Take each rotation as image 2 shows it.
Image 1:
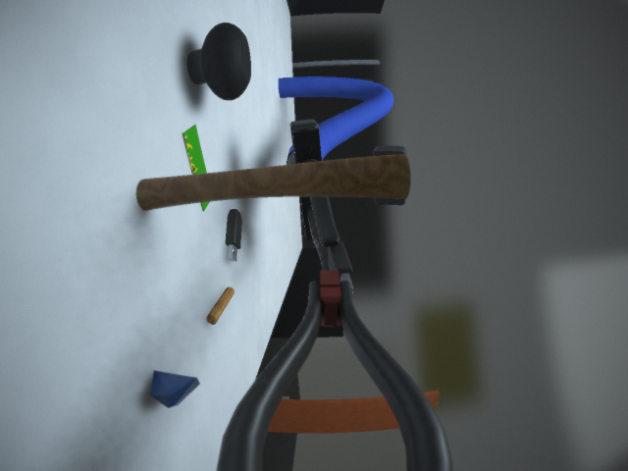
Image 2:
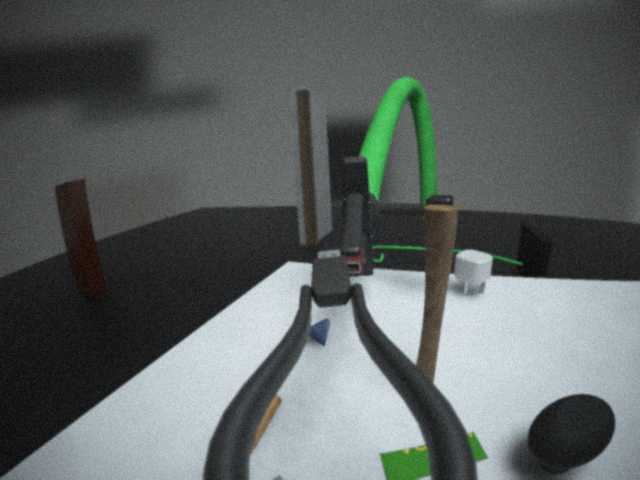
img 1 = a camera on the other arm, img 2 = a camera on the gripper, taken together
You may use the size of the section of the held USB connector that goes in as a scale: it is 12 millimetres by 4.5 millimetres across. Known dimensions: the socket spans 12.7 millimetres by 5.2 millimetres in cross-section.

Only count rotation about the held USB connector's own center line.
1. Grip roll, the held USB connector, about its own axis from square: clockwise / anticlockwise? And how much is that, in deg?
5 deg anticlockwise

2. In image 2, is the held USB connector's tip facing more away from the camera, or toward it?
Away
